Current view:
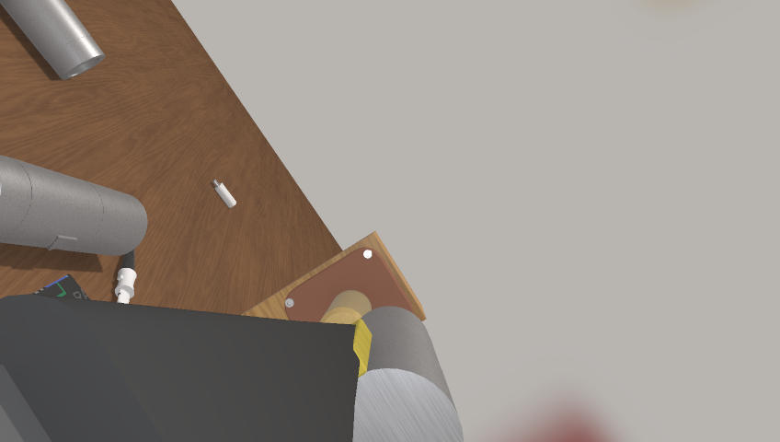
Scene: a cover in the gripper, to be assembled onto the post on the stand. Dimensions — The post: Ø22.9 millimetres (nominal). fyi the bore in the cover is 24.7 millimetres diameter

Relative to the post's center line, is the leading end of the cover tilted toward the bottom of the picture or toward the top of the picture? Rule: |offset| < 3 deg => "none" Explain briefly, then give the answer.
Leading end at [389, 346]
50 mm back along its center line: [389, 385]
If it were straight, that would be at [389, 388]
The difference has a component of 3.6 px toward the top of the picture
At about 3.27 px/mm, that's 3.6 / 3.27 = 1.1 mm
Its back end leans asin(1.1 / 50) = 1° that way, so its leading end points toward the bottom of the picture
=> none
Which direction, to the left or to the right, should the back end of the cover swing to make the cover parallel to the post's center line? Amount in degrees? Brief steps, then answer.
Leading end at [389, 346]
50 mm back along its center line: [389, 385]
If it were straight, that would be at [389, 388]
The difference has a component of 0.4 px to the left
At about 3.28 px/mm, that's 0.4 / 3.28 = 0.1 mm
Its back end leans asin(0.1 / 50) = 0° that way
=> 0 deg
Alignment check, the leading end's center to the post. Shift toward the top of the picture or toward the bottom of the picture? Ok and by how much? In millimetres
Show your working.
Leading end at [389, 346], post at [342, 333]
Gap along the axis ≈ 26.8 mm
Pushed straight on, it lands at [389, 331]
Its miss has a component of 1.4 px toward the top of the picture
Scale that way ≈ 2.2 px/mm
Offset = 1.4 / 2.2 = 0.6 mm
=> Down, 0.6 mm
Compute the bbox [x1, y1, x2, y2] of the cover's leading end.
[349, 306, 430, 387]
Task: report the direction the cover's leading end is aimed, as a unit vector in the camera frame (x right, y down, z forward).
[0.00, 0.01, 1.00]
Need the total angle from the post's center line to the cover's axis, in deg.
1 deg
